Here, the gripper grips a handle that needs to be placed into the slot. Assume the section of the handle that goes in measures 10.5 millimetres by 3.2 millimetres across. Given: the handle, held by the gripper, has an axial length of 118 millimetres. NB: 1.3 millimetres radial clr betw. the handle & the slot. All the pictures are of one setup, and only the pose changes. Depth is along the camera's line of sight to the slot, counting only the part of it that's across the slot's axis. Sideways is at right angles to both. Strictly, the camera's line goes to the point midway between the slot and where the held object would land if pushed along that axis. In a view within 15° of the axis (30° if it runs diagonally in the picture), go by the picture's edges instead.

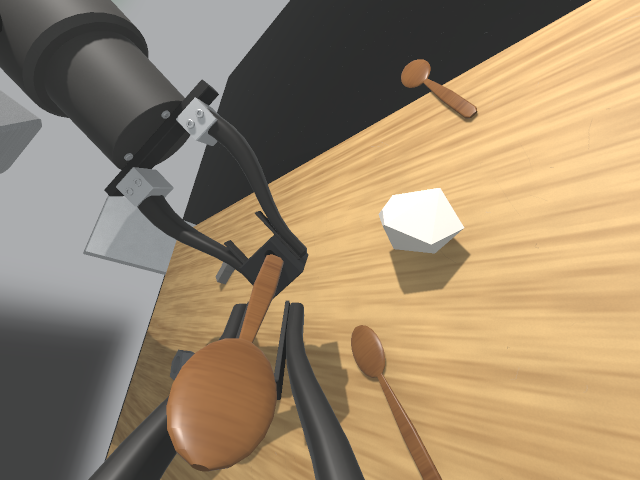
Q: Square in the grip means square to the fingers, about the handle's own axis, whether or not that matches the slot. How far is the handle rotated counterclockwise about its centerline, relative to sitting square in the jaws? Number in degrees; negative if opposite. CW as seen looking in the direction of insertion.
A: -25

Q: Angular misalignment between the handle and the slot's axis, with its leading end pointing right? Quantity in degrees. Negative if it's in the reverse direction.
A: -3

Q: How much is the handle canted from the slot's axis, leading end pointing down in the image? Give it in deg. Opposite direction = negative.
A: -7

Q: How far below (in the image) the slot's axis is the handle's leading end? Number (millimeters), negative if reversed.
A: -1.4
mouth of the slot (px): (273, 259)
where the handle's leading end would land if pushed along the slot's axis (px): (276, 256)
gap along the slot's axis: 1.2 mm

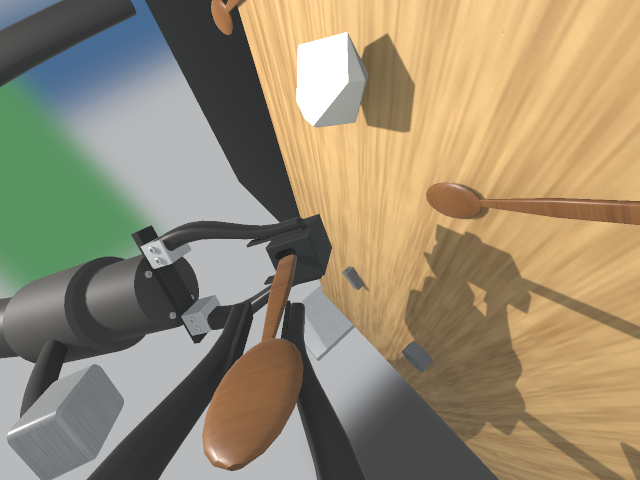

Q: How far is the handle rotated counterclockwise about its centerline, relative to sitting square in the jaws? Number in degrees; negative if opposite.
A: 20

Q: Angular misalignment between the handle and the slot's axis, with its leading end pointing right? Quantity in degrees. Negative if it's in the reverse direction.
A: -6

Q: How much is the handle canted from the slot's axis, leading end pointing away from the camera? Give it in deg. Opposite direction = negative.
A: 6

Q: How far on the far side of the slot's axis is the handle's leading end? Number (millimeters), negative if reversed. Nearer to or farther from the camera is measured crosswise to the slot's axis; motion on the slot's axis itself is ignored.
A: 0.1
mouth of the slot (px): (285, 254)
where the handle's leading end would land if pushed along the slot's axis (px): (289, 256)
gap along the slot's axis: 0.6 mm

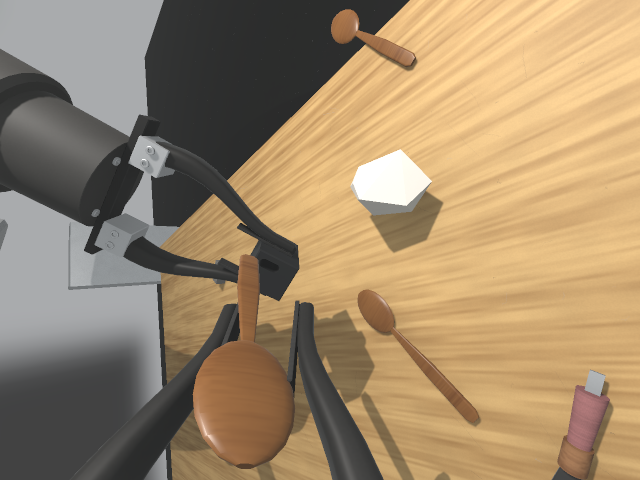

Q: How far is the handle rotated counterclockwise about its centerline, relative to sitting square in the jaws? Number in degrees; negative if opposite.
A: -23

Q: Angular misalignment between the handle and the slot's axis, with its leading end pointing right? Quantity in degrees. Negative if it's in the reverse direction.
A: -6

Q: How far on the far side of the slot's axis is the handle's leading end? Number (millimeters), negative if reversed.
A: -6.9
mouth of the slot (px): (269, 265)
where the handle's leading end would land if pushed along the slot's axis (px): (251, 251)
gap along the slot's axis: 9.1 mm

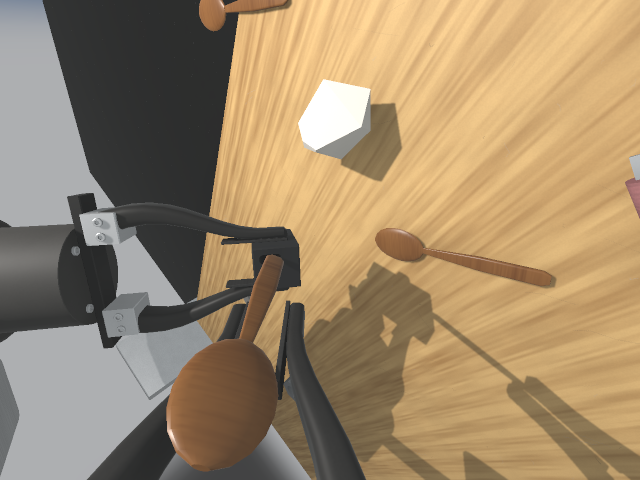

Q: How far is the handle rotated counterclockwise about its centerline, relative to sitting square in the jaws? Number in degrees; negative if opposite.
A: -22

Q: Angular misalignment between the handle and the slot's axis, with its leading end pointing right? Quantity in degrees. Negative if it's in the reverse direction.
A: 13

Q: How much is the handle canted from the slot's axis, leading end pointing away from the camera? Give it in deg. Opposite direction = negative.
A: -1

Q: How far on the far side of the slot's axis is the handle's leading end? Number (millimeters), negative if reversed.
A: -0.7
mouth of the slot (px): (270, 259)
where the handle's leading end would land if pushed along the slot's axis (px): (275, 256)
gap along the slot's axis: 1.2 mm

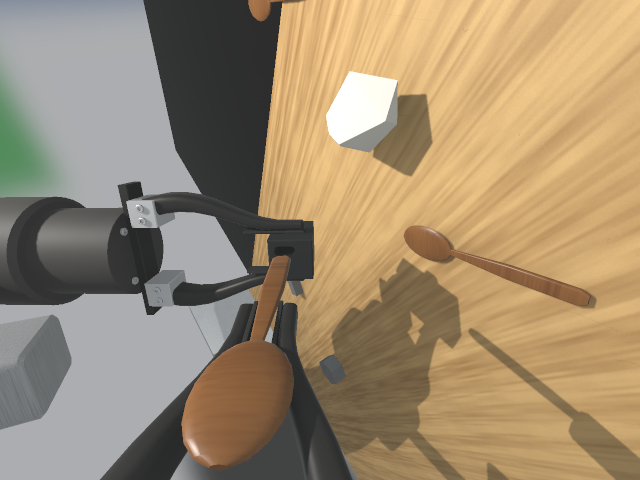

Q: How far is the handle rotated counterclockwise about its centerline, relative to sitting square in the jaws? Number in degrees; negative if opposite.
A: 0

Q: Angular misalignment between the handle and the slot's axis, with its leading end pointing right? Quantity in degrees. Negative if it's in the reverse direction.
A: 0

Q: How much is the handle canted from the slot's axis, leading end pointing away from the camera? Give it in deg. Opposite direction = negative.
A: 0

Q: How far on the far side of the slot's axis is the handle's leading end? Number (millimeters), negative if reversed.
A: 0.0
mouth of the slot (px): (284, 251)
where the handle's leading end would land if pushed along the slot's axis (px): (284, 251)
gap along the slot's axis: 10.3 mm

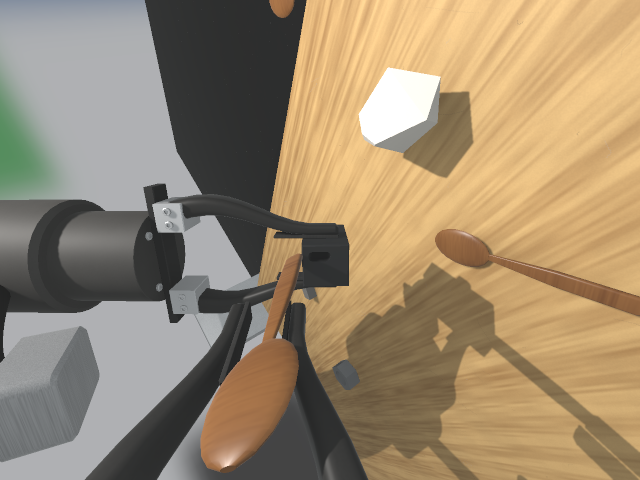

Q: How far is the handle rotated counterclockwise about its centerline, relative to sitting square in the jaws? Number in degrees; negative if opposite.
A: 26

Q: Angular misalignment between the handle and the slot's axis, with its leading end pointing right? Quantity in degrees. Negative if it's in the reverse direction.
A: 3

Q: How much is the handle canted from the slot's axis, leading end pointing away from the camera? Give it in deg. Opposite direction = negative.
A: -1
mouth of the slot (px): (319, 256)
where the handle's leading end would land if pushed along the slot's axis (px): (295, 256)
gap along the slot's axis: 0.3 mm

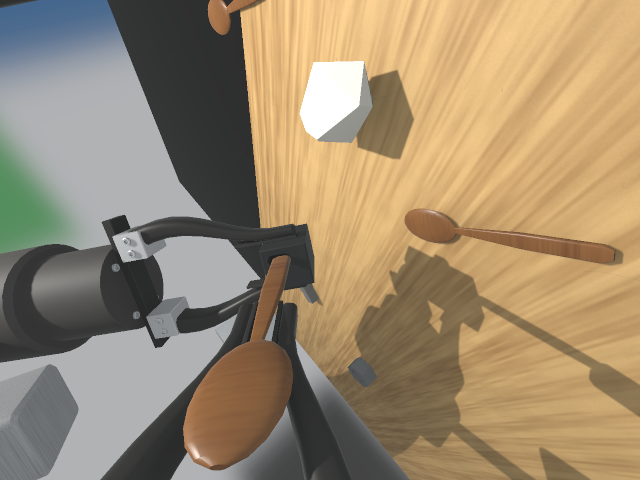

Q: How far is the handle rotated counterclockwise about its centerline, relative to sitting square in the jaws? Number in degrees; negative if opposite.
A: 8

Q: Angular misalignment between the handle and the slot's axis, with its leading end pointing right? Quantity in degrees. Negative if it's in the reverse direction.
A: 0

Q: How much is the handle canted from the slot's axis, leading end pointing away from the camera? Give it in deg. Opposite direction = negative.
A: -1

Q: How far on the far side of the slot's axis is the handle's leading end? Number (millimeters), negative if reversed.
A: -2.2
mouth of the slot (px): (278, 259)
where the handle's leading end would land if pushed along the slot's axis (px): (282, 256)
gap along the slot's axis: 0.8 mm

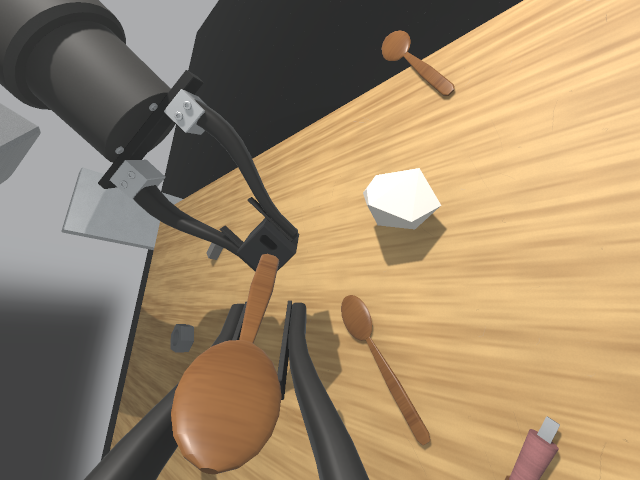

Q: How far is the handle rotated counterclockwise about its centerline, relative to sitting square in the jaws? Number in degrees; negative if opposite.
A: -21

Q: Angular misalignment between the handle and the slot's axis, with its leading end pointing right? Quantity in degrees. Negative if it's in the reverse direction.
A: -2

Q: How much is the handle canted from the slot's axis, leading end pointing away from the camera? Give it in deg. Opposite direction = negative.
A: -1

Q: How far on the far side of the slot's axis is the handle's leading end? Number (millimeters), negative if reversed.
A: 0.2
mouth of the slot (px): (268, 243)
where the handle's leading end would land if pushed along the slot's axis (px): (274, 246)
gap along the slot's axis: 18.3 mm
